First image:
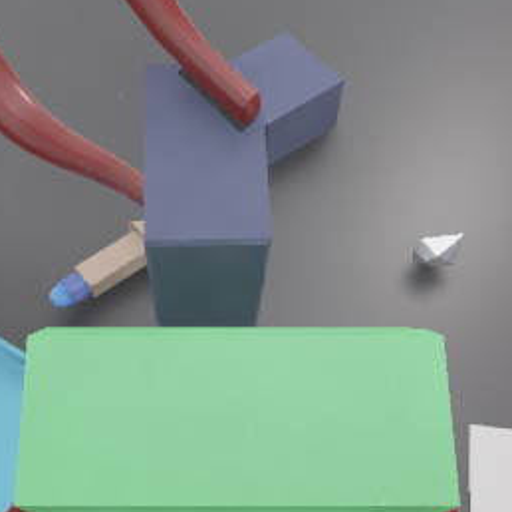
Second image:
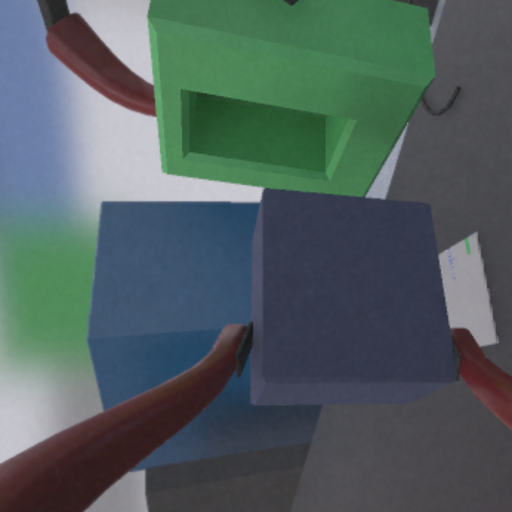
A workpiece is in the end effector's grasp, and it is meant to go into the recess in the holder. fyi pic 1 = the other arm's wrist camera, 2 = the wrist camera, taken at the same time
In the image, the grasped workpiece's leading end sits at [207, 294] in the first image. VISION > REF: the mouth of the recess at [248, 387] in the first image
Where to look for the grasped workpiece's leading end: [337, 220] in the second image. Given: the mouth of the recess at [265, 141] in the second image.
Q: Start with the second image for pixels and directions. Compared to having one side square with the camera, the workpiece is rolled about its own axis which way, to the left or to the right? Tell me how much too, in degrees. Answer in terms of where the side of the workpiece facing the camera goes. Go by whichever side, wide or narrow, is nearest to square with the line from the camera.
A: 16 degrees right
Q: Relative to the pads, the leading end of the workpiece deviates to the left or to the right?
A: Left
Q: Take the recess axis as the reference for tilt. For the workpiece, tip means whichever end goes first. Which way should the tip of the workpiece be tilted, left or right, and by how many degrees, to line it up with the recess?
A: Right, 3 degrees
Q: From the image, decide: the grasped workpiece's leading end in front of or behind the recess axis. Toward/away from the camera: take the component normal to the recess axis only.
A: In front
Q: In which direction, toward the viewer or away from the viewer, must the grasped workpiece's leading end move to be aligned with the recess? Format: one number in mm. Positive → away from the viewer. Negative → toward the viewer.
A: 5
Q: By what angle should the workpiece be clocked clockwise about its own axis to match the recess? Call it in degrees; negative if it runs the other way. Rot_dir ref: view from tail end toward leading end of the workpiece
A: 1
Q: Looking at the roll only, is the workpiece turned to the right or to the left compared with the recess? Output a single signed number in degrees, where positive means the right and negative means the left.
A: -1
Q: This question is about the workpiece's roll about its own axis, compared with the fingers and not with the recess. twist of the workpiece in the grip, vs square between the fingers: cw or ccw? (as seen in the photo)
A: cw
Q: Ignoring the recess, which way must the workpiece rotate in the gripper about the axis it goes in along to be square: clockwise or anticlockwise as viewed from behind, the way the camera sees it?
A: anticlockwise
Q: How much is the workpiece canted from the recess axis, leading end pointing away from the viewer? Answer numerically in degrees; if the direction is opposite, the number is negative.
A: 1
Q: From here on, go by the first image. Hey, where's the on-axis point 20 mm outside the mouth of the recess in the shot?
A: [247, 297]
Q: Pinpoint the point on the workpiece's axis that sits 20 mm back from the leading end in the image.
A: [205, 224]
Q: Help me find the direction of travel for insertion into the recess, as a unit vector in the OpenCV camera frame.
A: [0.00, 0.96, -0.27]
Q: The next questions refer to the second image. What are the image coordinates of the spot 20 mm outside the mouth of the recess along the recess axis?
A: [261, 194]
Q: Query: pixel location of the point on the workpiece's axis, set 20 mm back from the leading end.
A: [341, 284]
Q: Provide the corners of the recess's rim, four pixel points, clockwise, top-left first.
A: [188, 95], [348, 123], [325, 177], [188, 157]
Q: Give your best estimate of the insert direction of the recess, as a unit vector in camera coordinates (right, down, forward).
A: [-0.01, -0.92, 0.39]
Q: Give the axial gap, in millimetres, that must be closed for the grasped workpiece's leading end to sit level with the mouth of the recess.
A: 31 mm
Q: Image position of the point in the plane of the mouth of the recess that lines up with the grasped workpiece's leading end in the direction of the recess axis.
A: [336, 134]
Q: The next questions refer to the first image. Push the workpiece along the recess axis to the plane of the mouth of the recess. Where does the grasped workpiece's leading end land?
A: [206, 415]
